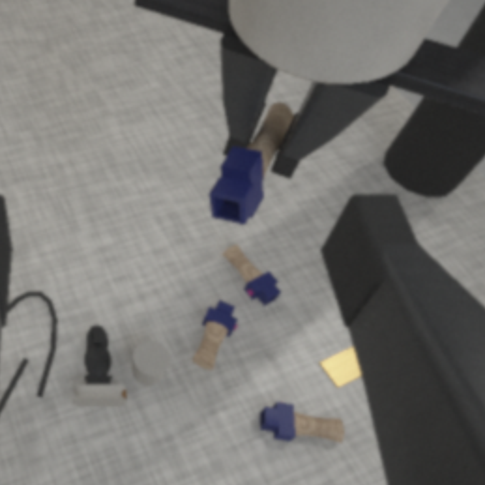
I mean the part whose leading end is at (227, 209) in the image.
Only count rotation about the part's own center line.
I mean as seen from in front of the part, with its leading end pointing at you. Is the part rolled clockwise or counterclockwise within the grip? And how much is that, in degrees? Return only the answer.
Counterclockwise, 19.4°

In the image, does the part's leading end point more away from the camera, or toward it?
Toward
